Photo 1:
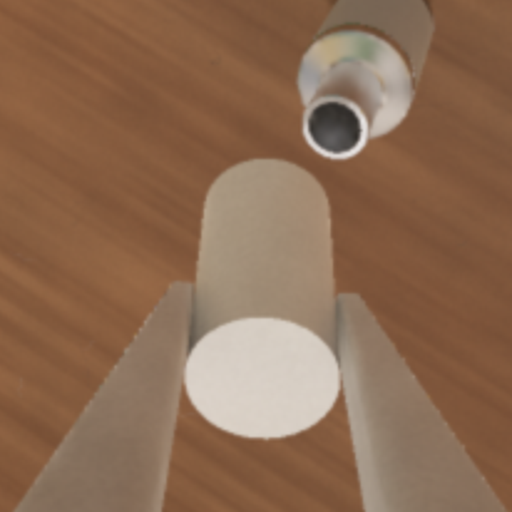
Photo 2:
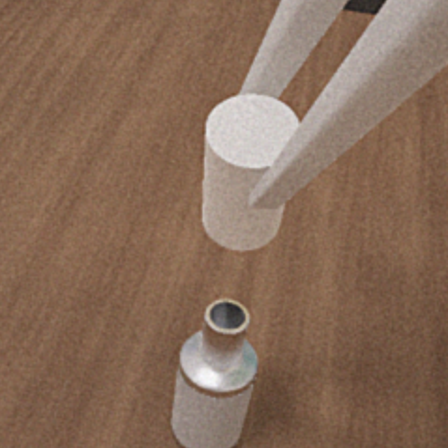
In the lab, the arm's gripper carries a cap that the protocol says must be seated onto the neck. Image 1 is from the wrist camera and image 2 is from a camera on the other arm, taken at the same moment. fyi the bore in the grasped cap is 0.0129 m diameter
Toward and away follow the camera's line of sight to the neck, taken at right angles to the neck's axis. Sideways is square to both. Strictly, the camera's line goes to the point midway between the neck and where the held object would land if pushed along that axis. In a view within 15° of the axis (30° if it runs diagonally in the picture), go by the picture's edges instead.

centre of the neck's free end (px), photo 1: [334, 128]
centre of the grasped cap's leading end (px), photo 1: [266, 210]
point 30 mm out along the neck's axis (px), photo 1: [293, 218]
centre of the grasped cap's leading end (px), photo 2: [241, 217]
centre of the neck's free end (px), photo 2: [227, 315]
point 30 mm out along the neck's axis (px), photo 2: [244, 229]
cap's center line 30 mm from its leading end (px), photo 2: [252, 130]
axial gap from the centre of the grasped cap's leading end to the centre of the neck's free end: 29.8 mm
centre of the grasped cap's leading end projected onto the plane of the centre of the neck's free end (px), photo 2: [225, 303]
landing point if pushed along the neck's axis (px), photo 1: [312, 122]
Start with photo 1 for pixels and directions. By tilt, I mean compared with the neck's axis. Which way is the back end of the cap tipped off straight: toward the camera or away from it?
The back end is tipped away from the camera.
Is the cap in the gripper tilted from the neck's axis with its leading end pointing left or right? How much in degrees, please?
left, 16°
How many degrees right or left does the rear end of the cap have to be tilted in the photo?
16° left.
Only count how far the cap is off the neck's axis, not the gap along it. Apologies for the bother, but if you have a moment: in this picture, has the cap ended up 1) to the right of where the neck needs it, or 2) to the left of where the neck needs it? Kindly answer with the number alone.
2
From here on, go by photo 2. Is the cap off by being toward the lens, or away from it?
Away from the lens, 3.7 mm.
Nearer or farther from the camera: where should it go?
nearer
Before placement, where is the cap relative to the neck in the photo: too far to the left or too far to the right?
It's too far to the left.
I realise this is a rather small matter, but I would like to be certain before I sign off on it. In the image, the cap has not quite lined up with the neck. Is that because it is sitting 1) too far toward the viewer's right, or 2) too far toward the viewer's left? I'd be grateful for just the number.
2
